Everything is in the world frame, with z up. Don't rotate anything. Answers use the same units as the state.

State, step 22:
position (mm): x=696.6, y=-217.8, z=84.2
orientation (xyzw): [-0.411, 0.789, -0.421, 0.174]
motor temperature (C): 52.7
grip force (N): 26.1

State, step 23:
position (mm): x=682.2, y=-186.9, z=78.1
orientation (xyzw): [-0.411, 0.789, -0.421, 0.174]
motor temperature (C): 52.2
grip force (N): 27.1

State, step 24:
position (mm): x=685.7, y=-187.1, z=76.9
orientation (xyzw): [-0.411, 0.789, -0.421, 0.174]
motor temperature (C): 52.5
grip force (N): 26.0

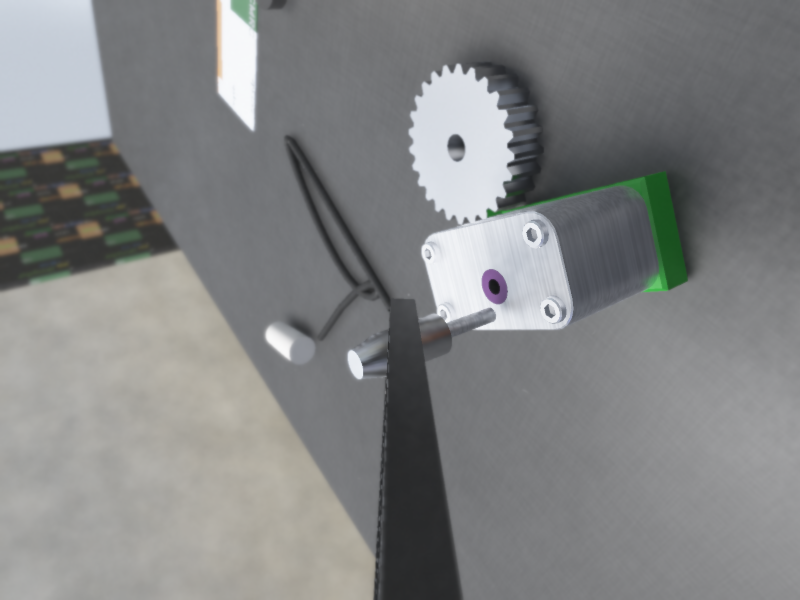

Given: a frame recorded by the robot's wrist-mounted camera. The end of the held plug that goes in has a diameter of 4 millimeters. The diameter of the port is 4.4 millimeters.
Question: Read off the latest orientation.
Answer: [-0.411, 0.789, -0.421, 0.174]
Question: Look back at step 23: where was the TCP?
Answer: x=682.2, y=-186.9, z=78.1
